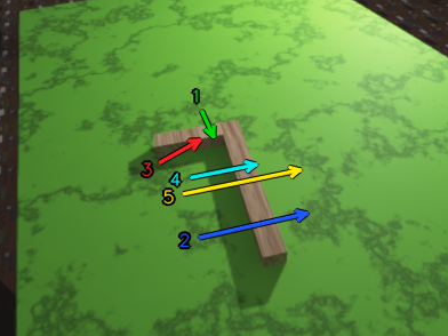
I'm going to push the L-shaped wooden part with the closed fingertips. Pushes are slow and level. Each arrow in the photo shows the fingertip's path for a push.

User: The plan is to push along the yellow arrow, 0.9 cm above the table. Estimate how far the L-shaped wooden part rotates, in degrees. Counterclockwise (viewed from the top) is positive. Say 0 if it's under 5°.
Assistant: 30
